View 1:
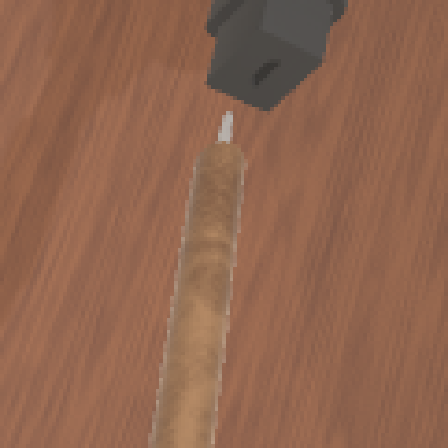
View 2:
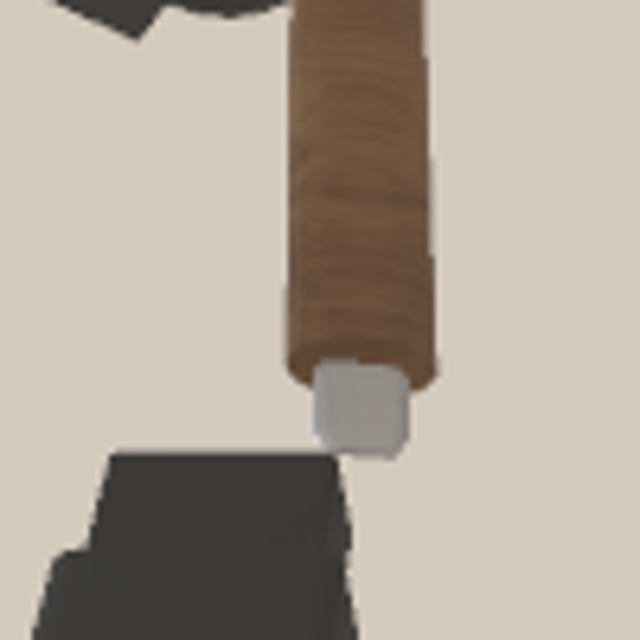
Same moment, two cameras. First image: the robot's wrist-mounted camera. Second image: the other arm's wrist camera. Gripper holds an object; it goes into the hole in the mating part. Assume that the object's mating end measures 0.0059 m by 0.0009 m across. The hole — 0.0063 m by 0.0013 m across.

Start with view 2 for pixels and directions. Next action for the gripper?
Swing the object's back end 7° right and 3° to the near side, pivoting on its leading end. Turn it 17° clockwise, as seen from its back end. Shift the object 7.0 mm left and 2.2 mm to the far side. Then guide it straight in.
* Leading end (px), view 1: (225, 121)
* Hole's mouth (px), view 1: (263, 72)
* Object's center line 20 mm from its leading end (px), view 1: (206, 265)
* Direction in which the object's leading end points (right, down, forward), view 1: [-0.04, -0.76, 0.65]
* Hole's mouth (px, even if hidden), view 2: (233, 496)
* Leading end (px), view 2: (362, 453)
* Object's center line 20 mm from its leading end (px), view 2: (360, 222)
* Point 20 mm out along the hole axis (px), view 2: (284, 252)
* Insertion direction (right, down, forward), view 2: [0.00, 0.69, -0.73]
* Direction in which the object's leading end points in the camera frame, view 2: [0.14, 0.66, -0.73]
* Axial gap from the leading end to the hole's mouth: 3.0 mm
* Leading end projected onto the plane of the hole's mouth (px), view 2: (356, 492)
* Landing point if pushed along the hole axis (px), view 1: (230, 100)
